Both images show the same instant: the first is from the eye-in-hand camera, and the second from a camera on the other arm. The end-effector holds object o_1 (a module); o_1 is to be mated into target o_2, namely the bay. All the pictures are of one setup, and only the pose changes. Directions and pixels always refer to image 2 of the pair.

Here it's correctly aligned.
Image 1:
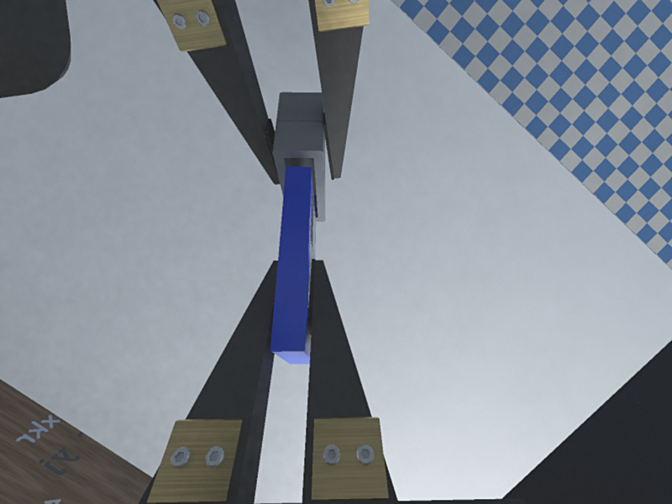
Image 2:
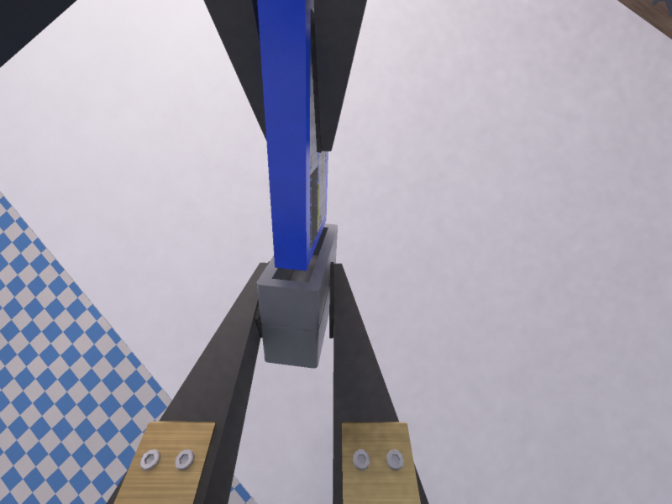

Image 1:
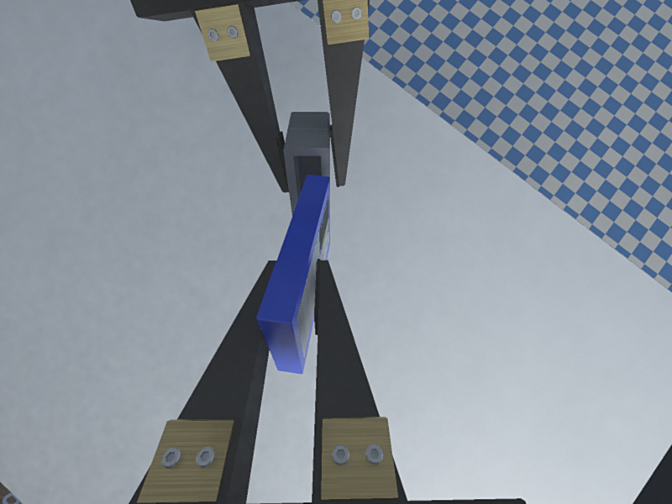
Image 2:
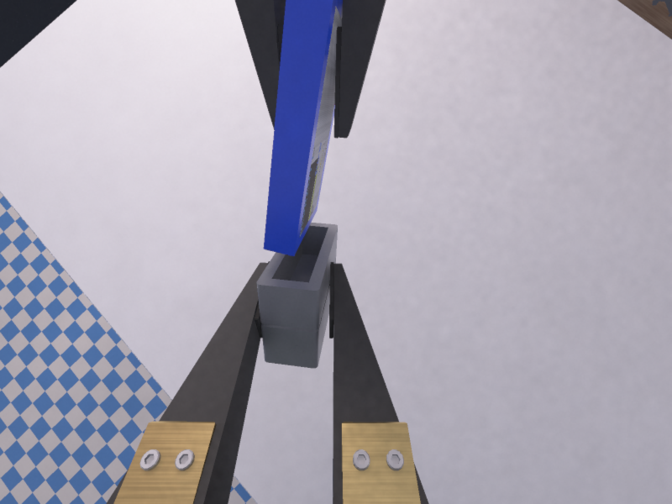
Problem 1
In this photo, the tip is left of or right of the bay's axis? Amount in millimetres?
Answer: left, 4 mm

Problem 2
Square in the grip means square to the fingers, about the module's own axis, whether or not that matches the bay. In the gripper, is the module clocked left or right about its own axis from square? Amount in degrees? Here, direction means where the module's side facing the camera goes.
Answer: 0°

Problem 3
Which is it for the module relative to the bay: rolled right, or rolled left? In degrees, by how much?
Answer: 0°

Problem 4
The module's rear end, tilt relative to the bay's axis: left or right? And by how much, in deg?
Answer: right, 9°

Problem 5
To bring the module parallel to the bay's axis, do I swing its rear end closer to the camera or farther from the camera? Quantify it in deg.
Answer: farther, 2°
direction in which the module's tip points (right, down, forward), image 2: [-0.20, 0.85, 0.48]

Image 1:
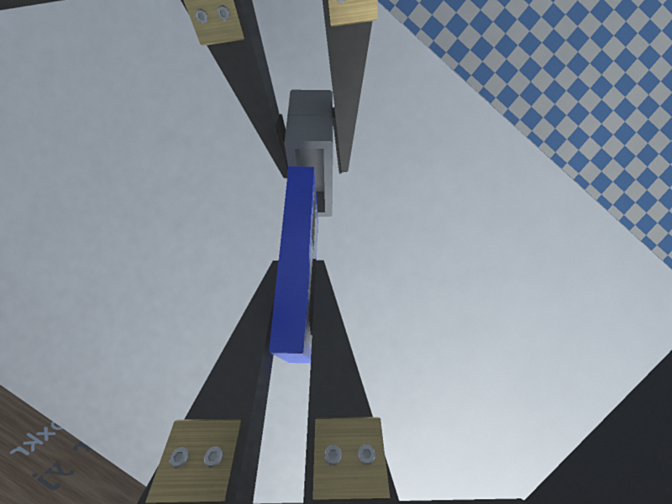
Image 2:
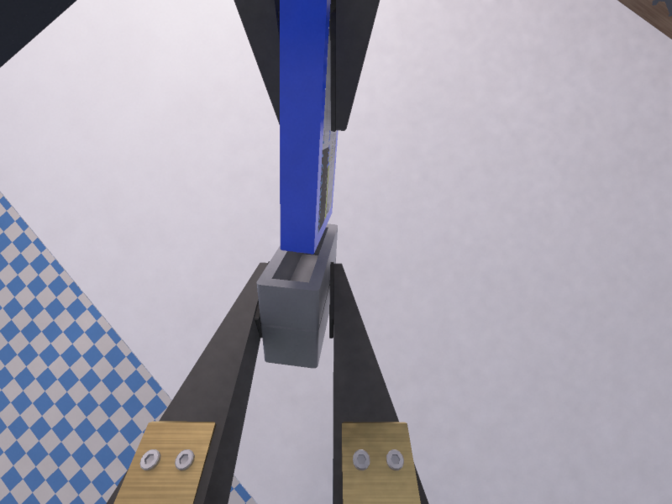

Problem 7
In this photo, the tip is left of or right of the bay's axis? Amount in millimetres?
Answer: right, 2 mm

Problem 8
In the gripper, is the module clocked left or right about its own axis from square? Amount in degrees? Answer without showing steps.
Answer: 0°

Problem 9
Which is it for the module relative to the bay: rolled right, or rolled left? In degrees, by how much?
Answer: 0°

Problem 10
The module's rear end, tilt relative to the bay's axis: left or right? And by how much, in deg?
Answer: right, 2°

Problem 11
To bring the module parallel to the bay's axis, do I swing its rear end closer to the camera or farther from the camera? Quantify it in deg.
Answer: closer, 4°
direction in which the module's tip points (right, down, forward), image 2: [-0.08, 0.91, 0.41]

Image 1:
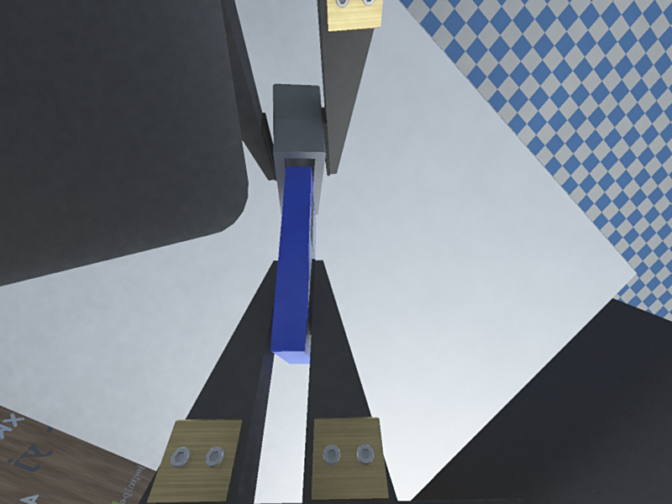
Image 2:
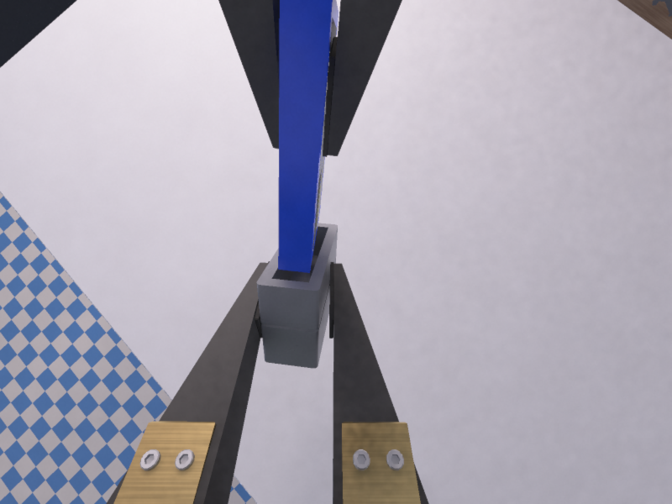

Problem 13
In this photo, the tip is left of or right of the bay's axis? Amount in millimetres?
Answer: left, 1 mm

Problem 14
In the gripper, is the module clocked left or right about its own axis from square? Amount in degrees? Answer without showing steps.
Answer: 0°

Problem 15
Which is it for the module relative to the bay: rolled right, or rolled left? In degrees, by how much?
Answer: right, 5°

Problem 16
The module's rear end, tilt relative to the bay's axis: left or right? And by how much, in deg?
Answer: right, 3°

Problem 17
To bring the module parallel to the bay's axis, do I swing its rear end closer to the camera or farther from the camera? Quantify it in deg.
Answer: farther, 6°
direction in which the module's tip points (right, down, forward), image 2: [-0.12, 0.82, 0.56]

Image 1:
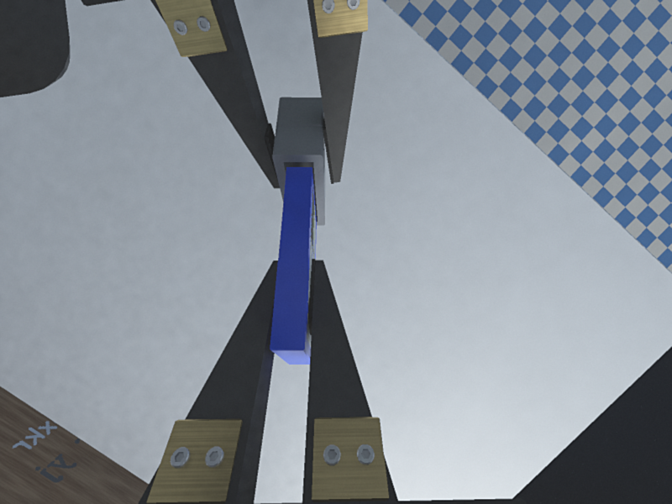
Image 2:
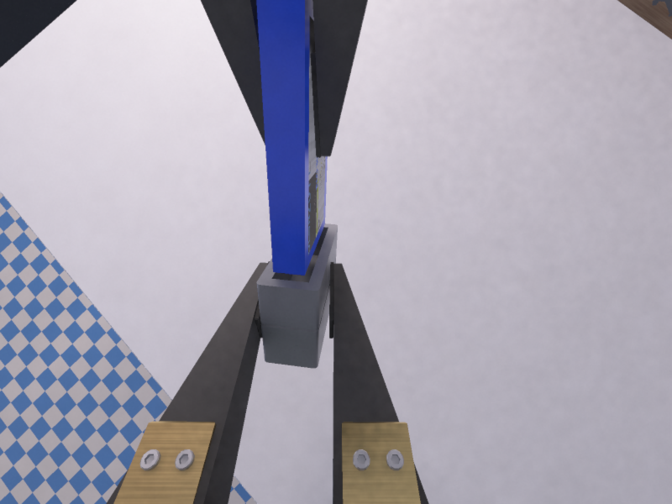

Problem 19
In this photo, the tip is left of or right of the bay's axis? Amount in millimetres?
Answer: left, 1 mm

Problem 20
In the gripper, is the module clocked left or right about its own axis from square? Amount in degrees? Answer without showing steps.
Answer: 0°

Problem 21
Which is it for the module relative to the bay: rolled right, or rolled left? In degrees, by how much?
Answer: 0°

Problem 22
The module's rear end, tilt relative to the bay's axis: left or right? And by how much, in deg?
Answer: 0°

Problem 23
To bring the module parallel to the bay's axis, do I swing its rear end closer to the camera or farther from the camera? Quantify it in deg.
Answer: 0°
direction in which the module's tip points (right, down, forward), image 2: [-0.05, 0.88, 0.47]

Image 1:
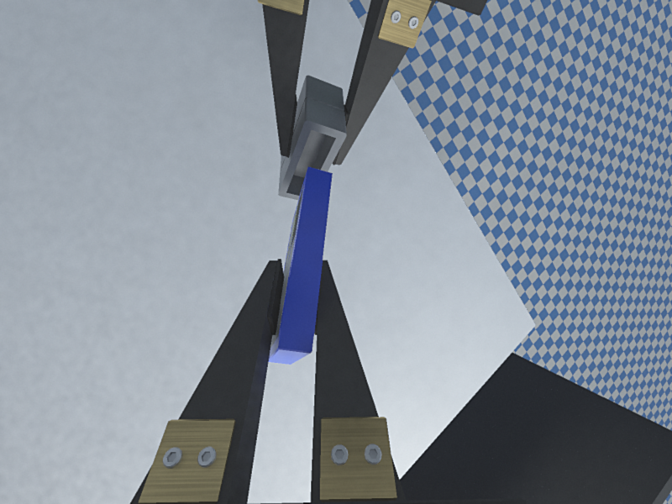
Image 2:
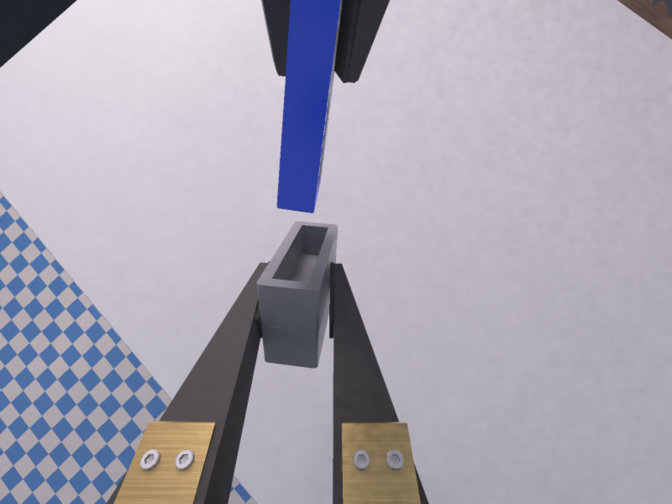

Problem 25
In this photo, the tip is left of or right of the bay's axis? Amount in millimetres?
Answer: left, 1 mm

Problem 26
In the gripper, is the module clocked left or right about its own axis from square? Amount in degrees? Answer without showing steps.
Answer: left, 15°

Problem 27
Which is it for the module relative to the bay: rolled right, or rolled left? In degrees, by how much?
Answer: right, 7°

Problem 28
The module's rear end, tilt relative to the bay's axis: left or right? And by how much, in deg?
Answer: right, 6°

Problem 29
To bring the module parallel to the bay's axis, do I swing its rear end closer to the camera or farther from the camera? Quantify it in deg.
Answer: closer, 4°
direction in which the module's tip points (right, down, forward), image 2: [-0.15, 0.90, 0.40]
